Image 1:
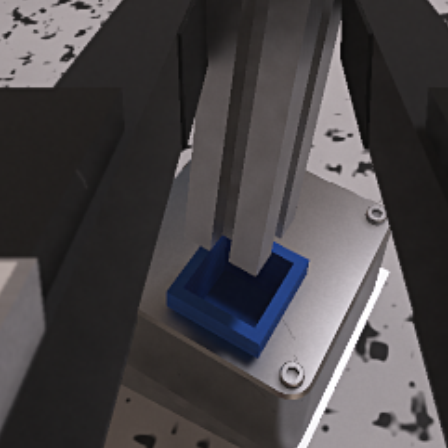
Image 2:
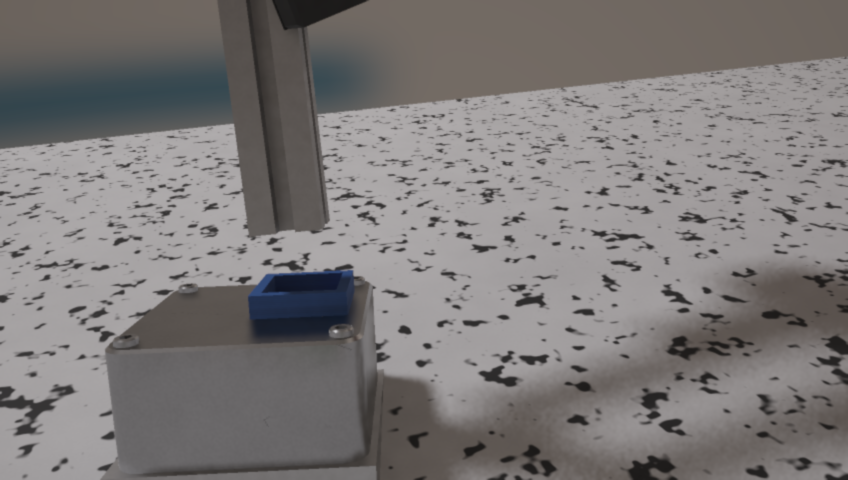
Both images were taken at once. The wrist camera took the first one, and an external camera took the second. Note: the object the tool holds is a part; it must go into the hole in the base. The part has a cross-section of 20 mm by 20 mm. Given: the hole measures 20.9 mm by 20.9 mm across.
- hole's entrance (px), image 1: [239, 275]
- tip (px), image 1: [240, 227]
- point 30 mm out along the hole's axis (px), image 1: [245, 202]
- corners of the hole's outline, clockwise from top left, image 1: [226, 228], [294, 263], [254, 328], [183, 287]
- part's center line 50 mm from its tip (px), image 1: [265, 74]
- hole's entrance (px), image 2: [303, 282]
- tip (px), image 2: [291, 228]
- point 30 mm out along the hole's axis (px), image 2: [296, 180]
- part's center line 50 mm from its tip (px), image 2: [269, 50]
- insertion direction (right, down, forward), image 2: [0.04, 0.98, 0.18]
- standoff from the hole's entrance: 16 mm
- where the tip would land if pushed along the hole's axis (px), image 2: [295, 284]
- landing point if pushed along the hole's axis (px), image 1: [237, 265]
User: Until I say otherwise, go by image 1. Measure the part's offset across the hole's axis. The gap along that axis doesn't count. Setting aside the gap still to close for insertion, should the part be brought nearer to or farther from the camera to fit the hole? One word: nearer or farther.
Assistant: nearer
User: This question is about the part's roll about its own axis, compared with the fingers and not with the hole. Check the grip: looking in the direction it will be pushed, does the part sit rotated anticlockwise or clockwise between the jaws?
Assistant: It sits rotated clockwise between the jaws.
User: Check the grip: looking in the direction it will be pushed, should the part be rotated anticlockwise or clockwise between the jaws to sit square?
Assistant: It should be rotated anticlockwise between the jaws.
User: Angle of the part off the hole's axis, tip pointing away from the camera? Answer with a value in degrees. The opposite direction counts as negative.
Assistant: -2
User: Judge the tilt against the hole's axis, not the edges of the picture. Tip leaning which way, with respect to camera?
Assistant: Toward the camera.
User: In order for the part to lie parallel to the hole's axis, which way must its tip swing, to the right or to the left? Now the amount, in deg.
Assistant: right, 3 deg
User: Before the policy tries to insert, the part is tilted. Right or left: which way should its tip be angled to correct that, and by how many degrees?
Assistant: Right, 3 degrees
